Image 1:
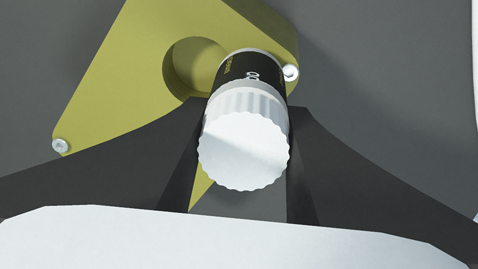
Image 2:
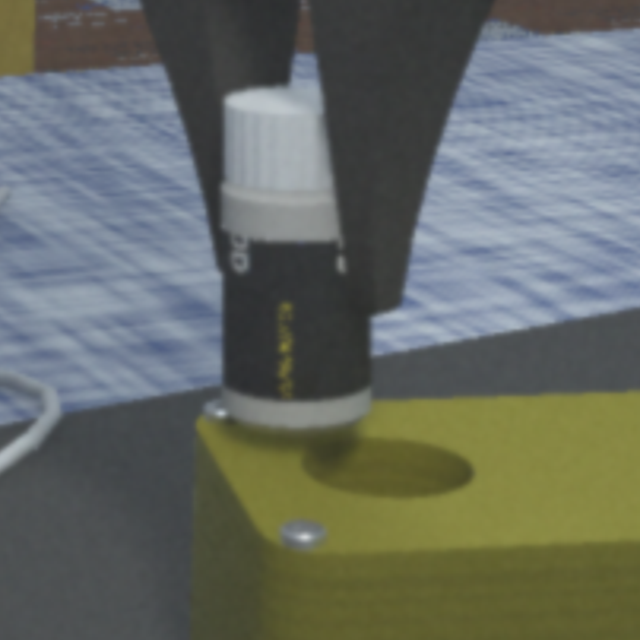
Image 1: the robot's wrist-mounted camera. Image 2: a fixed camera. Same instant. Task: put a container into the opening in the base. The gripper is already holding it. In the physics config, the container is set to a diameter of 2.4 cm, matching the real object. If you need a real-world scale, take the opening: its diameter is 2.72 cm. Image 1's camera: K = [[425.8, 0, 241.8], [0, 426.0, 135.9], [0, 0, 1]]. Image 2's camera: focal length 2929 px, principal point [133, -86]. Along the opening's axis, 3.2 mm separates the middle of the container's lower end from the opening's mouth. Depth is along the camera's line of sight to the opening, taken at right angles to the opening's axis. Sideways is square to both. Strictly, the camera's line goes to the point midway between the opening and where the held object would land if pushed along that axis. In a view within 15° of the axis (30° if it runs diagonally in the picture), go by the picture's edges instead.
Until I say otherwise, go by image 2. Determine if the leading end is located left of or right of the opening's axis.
left
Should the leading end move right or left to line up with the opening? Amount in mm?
right, 15 mm
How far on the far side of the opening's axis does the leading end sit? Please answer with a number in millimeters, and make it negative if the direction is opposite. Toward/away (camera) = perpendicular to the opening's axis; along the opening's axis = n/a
+12
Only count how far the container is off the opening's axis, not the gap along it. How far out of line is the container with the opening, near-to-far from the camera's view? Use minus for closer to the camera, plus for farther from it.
+12 mm
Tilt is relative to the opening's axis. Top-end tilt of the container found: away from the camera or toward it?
The top end is tilted 2° away from the camera.
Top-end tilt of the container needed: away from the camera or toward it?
The top end needs tilting 2° toward the camera.
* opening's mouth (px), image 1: [198, 73]
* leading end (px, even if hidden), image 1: [250, 79]
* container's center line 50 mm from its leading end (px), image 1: [243, 149]
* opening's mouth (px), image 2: [387, 467]
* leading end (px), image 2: [296, 416]
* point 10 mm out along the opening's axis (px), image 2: [390, 406]
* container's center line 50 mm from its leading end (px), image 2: [296, 111]
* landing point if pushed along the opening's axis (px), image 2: [296, 435]
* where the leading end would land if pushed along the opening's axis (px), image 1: [251, 76]
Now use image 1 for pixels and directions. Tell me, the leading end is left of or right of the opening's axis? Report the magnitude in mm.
right, 18 mm
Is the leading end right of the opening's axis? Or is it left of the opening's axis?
right
